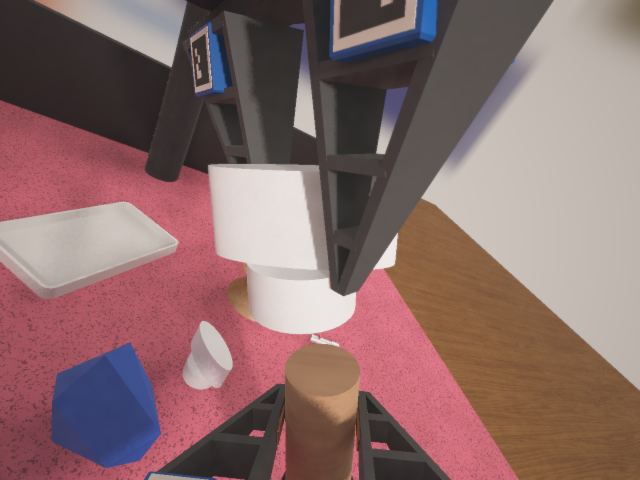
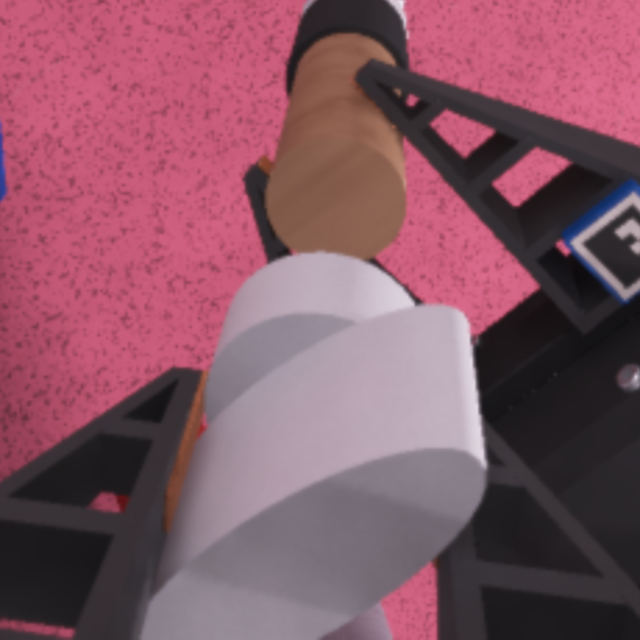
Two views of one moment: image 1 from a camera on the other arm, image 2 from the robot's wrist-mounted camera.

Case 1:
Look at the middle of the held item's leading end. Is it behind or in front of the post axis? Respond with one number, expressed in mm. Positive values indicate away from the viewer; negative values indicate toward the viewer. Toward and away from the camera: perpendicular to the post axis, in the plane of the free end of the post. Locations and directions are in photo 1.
-5.3

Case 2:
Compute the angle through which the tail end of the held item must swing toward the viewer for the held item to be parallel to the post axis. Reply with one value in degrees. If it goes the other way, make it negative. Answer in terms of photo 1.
0.8

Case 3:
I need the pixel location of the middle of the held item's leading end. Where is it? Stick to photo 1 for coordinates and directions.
(302, 303)

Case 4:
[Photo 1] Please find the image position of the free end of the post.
(322, 367)

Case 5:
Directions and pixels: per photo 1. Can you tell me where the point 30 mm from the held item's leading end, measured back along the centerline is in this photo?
(302, 203)

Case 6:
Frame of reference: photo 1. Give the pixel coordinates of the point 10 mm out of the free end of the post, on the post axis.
(323, 342)

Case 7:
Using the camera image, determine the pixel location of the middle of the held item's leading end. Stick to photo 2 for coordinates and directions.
(324, 341)

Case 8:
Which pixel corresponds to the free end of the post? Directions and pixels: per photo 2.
(335, 202)

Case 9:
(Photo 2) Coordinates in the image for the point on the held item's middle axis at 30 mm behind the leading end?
(304, 502)

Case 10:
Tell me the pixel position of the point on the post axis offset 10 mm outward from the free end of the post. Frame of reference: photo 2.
(333, 231)

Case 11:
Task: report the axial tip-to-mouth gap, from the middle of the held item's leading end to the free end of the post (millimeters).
27.2 mm

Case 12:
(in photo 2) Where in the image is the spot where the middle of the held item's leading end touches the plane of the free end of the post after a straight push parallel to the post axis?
(333, 245)

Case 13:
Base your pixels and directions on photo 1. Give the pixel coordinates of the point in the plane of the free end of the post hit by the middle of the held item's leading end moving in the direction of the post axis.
(301, 378)
